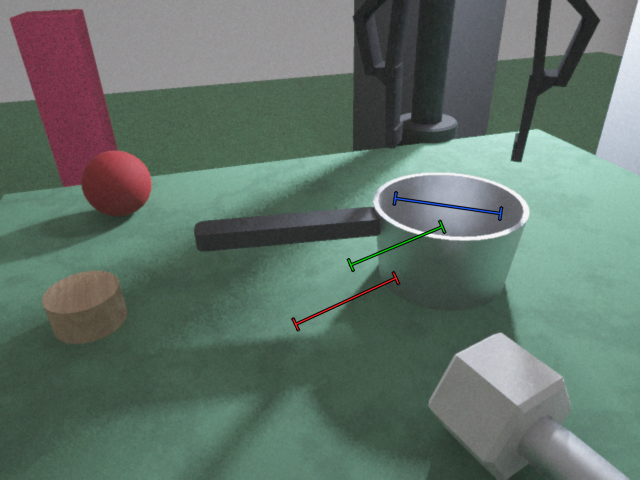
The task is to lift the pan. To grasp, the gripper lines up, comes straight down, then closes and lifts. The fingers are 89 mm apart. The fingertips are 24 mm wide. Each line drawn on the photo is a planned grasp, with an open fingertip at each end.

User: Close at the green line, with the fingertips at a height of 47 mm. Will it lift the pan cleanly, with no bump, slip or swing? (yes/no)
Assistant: yes
